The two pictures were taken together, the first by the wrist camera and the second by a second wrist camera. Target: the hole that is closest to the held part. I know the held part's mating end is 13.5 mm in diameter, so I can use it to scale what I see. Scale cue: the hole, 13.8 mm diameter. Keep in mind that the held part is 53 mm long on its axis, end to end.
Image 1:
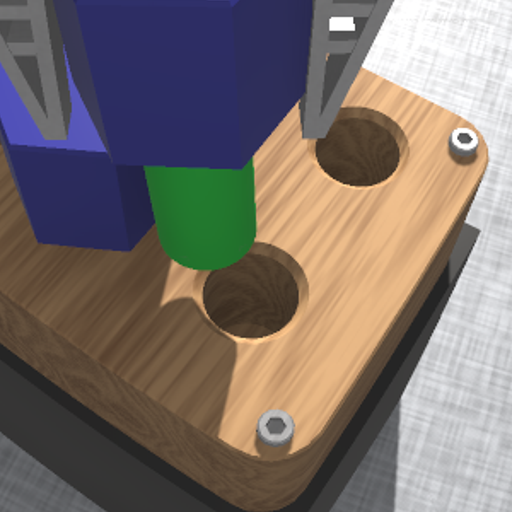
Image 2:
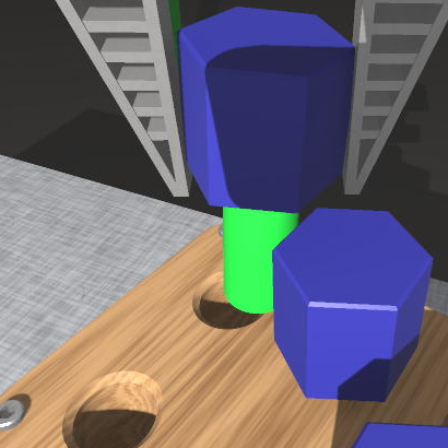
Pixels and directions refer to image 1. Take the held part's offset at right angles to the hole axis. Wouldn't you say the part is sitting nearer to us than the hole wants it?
No
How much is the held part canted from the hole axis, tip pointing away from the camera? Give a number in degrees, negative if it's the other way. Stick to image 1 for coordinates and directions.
-1.4
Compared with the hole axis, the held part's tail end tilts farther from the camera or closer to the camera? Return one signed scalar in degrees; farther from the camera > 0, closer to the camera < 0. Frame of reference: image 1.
1.4
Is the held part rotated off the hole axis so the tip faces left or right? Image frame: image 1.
right
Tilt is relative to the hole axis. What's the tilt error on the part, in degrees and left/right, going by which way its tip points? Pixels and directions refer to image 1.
3.3° right
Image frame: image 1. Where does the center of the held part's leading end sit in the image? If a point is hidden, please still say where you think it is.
[207, 231]
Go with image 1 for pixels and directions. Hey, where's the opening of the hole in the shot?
[251, 290]
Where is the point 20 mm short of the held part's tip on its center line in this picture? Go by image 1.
[196, 141]
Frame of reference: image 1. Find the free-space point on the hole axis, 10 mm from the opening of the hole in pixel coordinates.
[253, 256]
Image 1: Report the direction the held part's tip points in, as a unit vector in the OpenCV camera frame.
[0.01, 0.69, 0.72]
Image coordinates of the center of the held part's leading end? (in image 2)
[258, 288]
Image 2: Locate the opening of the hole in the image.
[232, 297]
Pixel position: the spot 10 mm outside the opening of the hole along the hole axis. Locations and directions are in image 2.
[229, 263]
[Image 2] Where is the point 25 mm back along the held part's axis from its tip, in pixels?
[262, 189]
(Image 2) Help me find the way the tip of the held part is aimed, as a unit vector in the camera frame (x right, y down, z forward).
[-0.09, 0.83, 0.55]
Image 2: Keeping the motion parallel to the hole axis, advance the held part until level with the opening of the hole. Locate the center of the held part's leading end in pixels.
[259, 316]
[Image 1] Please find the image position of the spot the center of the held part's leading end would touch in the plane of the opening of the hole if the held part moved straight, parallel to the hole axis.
[208, 259]
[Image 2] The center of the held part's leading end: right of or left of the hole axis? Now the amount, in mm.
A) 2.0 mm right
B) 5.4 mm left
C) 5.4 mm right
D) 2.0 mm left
C
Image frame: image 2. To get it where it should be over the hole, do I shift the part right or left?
left
